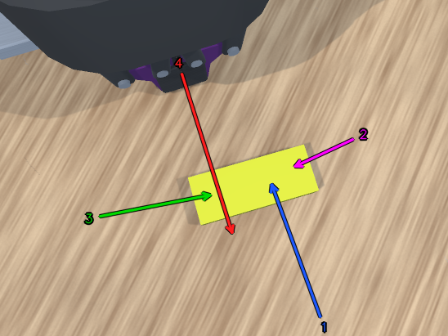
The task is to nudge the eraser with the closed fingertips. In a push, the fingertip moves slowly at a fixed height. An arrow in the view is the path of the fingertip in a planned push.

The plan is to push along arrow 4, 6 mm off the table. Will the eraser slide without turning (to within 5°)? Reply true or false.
false
